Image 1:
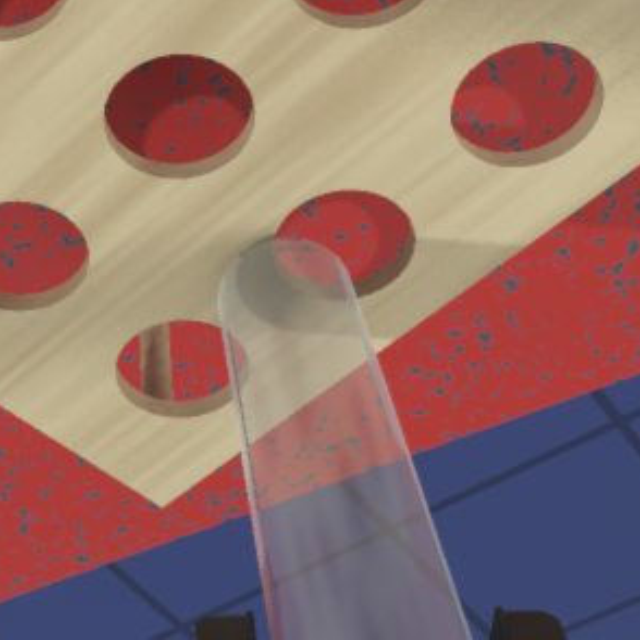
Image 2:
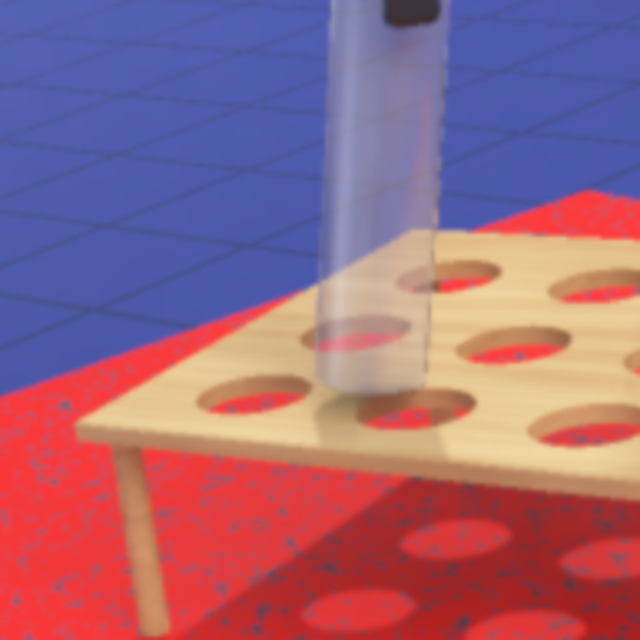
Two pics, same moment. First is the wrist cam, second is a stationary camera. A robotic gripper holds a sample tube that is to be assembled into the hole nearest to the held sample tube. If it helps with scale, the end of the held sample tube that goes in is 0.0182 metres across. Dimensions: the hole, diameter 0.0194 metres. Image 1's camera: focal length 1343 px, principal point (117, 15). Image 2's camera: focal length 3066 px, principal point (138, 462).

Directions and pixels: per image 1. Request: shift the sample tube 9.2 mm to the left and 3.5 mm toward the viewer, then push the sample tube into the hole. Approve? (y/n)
No. That move goes the wrong way. Swing the sample tube's tail end 2 deg to the left and 10 deg away from the viewer, pivoting on its leading end. Shift the sample tube 9.2 mm to the right and 3.5 mm toward the viewer. Then guide it straight in.

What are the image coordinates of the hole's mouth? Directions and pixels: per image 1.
(343, 246)

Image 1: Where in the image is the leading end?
(283, 292)

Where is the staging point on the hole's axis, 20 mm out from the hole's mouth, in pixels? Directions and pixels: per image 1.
(369, 353)

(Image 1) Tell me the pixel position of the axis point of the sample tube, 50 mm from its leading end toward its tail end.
(349, 560)

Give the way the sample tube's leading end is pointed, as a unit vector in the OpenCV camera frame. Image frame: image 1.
[-0.02, -0.35, 0.94]

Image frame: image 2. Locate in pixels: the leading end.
(370, 382)

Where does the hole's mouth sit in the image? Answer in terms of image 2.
(416, 409)

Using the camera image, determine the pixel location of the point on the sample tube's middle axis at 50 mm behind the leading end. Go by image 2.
(387, 72)

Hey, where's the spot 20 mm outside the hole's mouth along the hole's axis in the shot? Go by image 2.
(401, 288)

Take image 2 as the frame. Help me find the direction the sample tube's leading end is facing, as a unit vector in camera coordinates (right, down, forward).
[-0.03, 0.95, 0.32]

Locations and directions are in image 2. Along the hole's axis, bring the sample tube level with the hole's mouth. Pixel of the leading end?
(372, 399)

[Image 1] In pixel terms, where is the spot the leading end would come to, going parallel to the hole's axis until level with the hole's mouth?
(281, 277)
